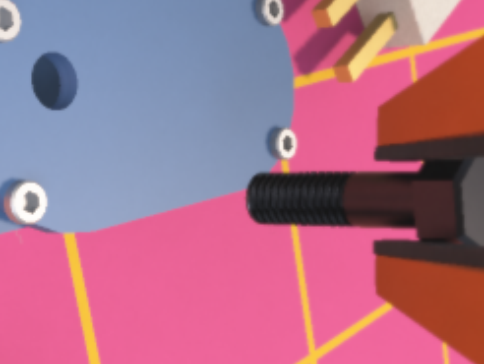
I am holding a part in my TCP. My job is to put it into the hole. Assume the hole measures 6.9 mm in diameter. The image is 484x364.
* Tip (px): (260,198)
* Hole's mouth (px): (55,81)
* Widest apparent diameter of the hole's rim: 59 px
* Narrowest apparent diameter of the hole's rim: 45 px
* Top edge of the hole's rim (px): (53,51)
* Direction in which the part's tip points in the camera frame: [-0.82, -0.02, 0.57]
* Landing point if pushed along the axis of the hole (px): (106,196)
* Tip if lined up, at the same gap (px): (212,67)
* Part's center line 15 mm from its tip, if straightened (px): (377,199)

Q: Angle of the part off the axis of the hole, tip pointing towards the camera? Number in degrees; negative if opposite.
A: 0

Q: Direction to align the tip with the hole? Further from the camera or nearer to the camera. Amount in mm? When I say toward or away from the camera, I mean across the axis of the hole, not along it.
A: 7 mm nearer

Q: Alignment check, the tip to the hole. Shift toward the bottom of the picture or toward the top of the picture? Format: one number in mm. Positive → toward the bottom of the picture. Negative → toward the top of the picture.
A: -14

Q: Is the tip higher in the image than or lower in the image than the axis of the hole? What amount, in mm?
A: 14 mm lower
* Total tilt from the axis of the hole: 0°
